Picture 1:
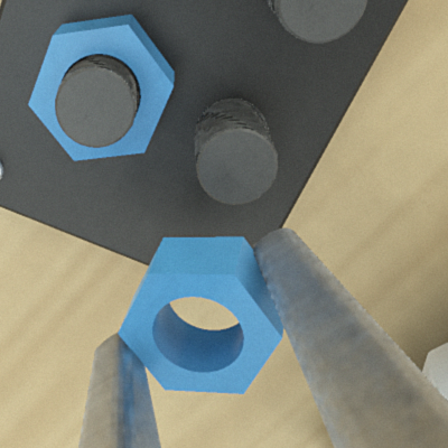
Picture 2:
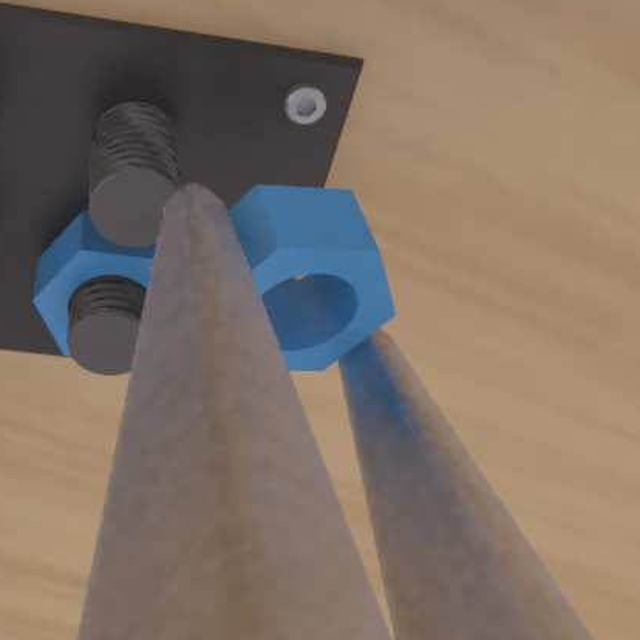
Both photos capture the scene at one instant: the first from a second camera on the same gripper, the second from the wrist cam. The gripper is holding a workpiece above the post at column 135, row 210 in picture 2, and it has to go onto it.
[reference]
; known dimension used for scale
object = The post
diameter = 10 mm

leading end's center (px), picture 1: (209, 294)
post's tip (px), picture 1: (237, 168)
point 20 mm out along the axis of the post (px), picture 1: (249, 234)
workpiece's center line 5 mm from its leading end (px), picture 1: (202, 318)
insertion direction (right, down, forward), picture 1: [0.09, -0.45, 0.89]
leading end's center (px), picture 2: (279, 248)
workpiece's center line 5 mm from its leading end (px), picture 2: (293, 286)
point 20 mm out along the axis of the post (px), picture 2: (137, 338)
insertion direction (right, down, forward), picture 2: [-0.03, -0.58, 0.81]
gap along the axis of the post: 7 mm
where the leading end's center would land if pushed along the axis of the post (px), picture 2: (270, 208)
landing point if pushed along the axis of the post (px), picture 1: (207, 268)
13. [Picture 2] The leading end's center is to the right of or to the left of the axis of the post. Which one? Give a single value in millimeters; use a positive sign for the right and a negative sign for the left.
14
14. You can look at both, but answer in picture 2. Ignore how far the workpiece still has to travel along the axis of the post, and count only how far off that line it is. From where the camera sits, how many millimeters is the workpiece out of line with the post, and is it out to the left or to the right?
14 mm, to the right
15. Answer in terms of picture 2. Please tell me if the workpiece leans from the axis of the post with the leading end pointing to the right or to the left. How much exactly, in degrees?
left, 6°
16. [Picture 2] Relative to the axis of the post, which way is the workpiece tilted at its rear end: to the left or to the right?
right
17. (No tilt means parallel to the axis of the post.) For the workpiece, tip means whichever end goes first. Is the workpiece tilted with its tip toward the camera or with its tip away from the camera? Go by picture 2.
It's tilted 10° with its tip toward the camera.
